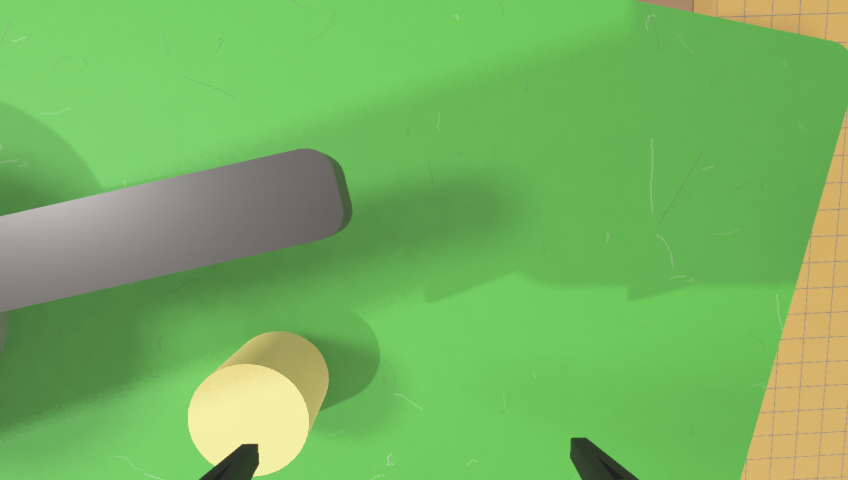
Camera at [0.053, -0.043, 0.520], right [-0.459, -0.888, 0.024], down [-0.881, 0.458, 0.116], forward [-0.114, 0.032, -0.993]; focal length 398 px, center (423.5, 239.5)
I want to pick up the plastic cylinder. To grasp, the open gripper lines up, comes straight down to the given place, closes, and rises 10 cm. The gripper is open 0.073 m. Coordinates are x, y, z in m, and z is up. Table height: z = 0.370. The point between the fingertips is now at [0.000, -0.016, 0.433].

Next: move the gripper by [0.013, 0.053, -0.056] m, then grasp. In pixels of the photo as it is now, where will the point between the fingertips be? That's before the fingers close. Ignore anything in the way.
[274, 389]

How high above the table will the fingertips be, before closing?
0.008 m

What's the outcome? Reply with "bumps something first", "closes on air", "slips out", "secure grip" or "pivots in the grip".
secure grip

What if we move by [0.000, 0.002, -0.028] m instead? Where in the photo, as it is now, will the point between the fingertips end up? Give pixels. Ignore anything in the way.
[409, 395]

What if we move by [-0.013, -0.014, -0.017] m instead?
[483, 427]

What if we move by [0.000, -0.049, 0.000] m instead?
[603, 357]

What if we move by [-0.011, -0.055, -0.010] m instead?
[621, 365]
